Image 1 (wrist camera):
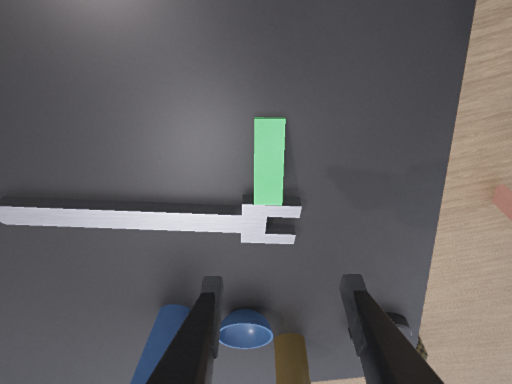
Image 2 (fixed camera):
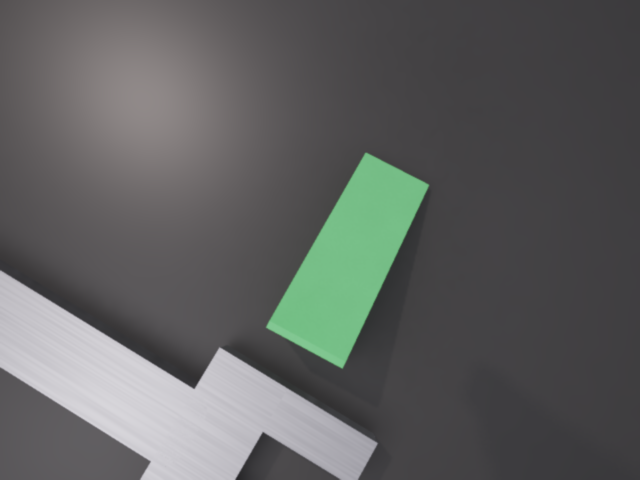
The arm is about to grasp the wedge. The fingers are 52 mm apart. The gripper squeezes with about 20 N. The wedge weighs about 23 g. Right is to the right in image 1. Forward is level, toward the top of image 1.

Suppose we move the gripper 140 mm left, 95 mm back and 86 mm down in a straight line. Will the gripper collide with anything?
No
